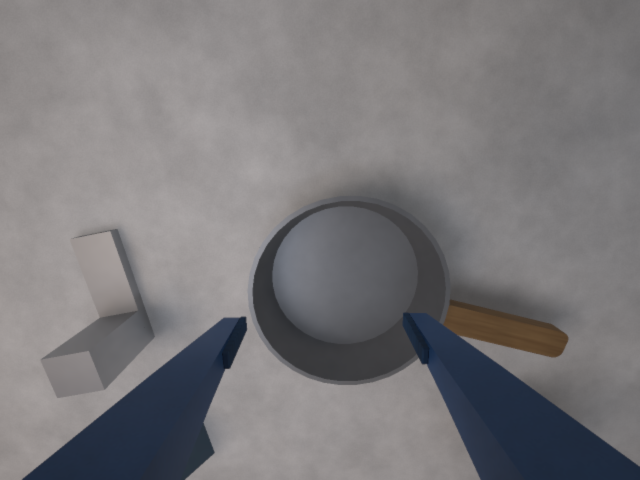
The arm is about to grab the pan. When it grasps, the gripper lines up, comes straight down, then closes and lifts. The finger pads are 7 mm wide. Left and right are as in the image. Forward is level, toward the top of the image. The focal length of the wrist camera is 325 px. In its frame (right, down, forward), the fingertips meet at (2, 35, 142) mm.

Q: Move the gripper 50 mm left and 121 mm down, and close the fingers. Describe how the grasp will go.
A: It swings in the fingers, since they grip too far from its center of mass.

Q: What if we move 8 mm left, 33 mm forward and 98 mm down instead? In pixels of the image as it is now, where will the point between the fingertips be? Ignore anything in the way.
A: (312, 212)

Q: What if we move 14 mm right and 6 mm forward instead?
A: (357, 308)

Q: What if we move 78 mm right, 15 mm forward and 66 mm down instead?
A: (448, 249)

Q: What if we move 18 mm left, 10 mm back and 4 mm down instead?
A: (284, 336)
